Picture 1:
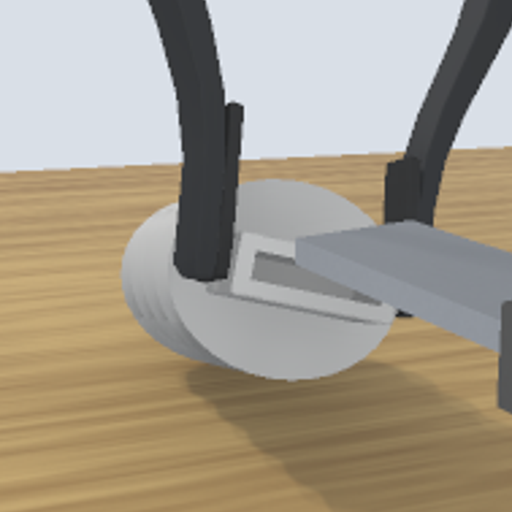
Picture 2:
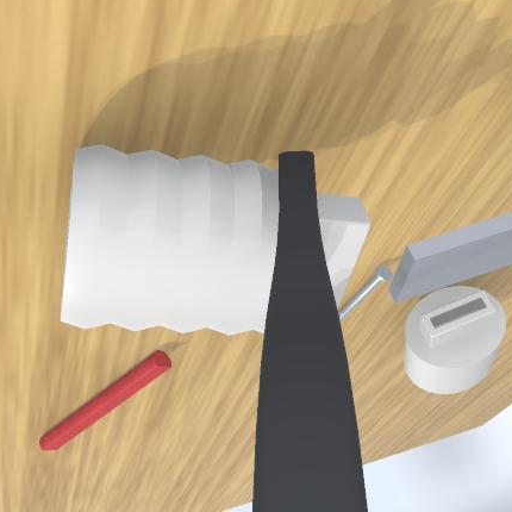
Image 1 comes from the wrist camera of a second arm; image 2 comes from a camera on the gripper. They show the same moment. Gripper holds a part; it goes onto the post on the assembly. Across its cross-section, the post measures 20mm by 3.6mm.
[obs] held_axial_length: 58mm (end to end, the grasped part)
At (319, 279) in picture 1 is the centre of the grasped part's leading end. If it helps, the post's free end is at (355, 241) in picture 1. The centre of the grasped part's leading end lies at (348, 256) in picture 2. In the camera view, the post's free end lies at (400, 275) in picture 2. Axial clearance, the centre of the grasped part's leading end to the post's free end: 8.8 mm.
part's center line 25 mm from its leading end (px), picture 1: (268, 279)
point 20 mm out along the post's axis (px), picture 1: (280, 212)
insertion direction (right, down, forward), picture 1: [0.60, 0.20, -0.77]
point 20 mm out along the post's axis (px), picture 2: (313, 303)
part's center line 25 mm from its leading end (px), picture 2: (234, 248)
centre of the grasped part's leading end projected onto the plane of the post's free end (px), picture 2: (385, 245)
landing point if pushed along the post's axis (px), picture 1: (354, 294)

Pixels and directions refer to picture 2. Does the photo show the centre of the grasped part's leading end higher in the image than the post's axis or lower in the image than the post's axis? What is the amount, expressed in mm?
7 mm higher

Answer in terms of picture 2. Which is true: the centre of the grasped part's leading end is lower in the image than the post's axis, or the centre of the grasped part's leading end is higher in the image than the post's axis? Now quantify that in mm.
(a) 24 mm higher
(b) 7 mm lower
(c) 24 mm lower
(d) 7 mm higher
d

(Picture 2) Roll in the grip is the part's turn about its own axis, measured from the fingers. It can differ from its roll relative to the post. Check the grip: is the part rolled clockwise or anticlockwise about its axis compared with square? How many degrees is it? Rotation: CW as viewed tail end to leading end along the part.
1.7° anticlockwise

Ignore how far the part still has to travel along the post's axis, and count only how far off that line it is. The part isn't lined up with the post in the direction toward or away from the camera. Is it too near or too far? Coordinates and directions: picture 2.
Too far

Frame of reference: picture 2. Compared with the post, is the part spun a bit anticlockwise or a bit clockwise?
anticlockwise

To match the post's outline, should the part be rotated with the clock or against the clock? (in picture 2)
with

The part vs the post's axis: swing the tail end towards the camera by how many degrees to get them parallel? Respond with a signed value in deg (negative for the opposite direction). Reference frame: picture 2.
-5.7

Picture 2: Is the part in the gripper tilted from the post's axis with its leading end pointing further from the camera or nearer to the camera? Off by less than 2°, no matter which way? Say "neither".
further

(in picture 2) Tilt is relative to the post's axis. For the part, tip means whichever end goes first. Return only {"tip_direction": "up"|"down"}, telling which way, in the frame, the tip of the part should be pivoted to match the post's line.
{"tip_direction": "up"}

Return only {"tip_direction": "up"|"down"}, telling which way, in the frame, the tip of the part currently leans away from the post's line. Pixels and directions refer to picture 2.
{"tip_direction": "down"}
